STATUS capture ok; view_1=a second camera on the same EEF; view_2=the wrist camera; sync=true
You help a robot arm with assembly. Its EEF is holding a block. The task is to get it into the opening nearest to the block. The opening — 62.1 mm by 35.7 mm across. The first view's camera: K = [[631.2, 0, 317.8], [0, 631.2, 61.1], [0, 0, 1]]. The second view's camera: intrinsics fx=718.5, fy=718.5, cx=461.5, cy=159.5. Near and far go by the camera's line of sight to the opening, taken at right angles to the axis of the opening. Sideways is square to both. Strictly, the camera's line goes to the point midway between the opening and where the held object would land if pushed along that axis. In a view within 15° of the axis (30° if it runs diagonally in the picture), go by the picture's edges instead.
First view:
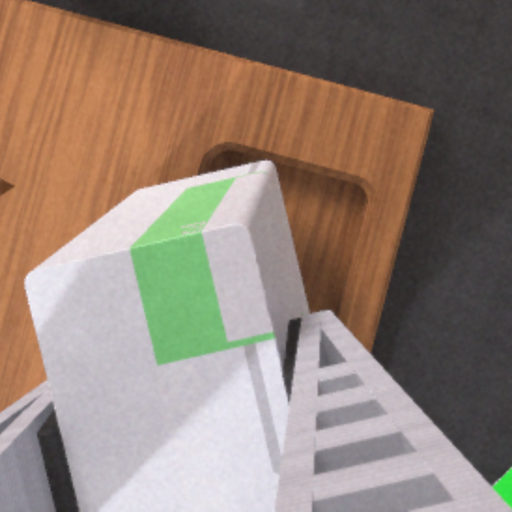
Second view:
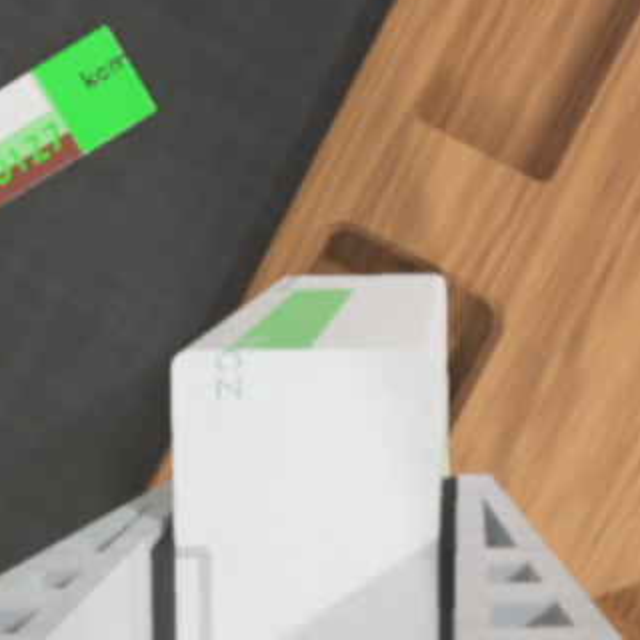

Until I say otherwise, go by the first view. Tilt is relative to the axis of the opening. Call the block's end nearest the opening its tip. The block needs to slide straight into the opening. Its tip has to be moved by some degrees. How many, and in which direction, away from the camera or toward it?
3 degrees, away from the camera.
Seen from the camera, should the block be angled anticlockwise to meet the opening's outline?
No
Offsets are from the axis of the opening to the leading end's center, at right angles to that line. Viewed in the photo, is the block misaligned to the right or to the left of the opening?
Left
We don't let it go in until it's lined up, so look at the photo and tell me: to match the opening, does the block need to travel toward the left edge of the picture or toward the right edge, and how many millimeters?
Toward the right edge, 5 mm
